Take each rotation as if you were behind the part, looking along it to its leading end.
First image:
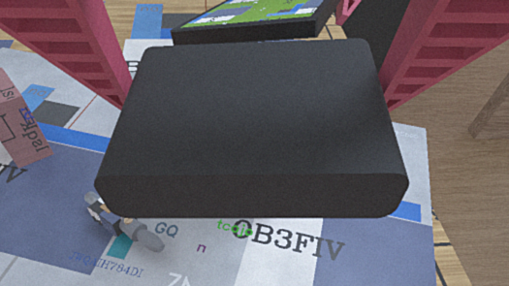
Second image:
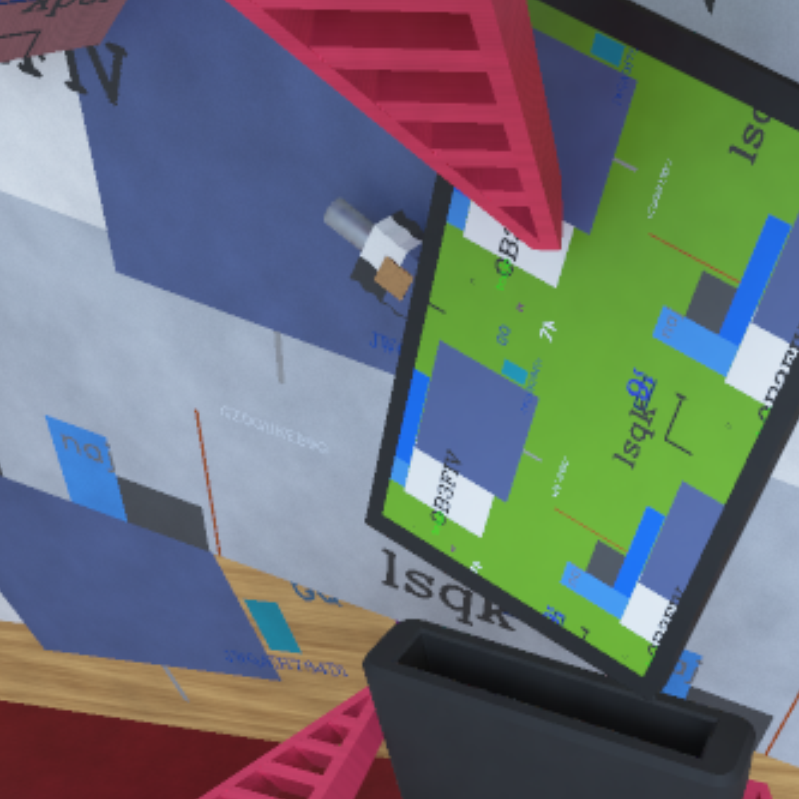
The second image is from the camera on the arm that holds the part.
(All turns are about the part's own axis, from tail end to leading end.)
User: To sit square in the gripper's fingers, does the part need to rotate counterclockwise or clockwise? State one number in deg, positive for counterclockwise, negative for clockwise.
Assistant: 21.5
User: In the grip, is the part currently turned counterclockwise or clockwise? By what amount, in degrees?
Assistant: 21.5° clockwise
